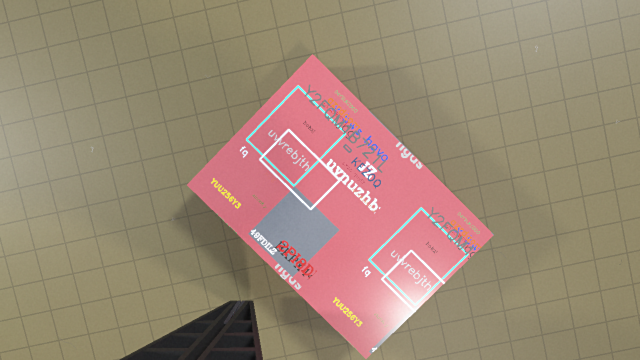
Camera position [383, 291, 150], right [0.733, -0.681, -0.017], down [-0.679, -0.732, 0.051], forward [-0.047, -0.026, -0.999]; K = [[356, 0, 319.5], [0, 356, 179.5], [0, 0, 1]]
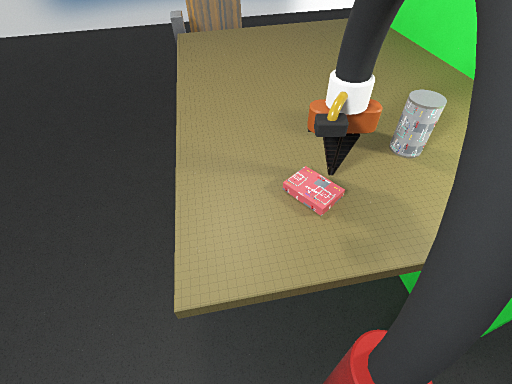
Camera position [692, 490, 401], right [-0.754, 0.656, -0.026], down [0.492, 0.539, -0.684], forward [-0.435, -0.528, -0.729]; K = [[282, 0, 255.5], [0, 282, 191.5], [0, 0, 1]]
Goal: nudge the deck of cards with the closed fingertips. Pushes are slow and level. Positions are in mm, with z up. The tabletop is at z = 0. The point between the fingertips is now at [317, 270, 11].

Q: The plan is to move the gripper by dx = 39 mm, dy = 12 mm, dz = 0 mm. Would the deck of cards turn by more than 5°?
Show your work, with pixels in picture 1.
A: The push goes from [241, 313] to [293, 225].
In picture 1, it goes mostly up.
The center of mass is at [338, 206].
The push's line passes left of the center of mass.
Pushing up, left of the center of mass, turns it clockwise.
Answer: Yes.
